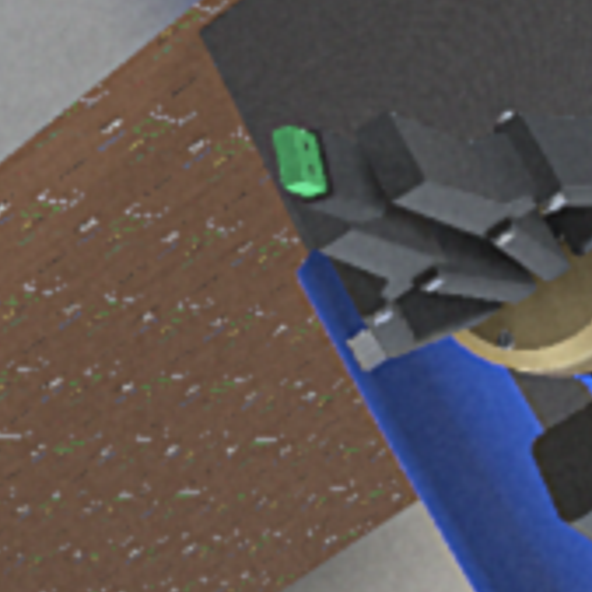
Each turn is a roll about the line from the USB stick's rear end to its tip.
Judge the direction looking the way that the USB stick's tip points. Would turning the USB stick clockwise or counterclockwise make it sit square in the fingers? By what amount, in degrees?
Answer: 16° clockwise

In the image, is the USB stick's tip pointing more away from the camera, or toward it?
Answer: toward

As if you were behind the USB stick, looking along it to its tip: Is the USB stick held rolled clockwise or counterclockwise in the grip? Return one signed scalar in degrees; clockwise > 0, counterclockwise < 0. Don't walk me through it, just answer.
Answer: -16
